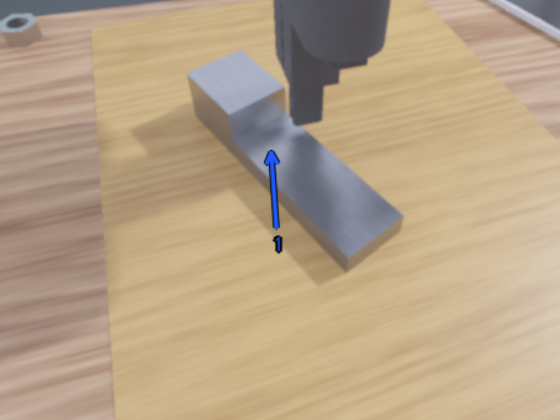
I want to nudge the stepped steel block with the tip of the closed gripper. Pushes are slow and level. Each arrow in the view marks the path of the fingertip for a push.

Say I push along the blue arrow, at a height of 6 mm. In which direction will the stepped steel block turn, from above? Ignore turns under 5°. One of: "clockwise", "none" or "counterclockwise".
counterclockwise
